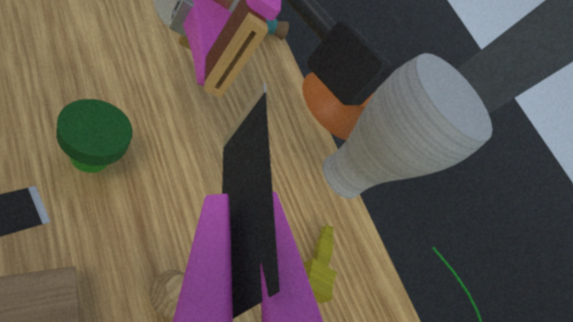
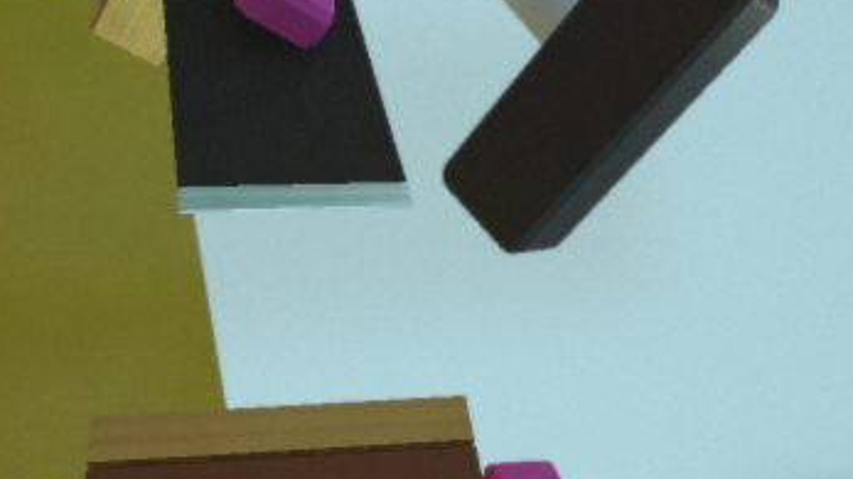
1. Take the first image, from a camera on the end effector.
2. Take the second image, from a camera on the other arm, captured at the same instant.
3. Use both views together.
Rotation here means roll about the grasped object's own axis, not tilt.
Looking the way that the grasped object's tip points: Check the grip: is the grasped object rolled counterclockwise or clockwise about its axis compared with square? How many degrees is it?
clockwise, 30°
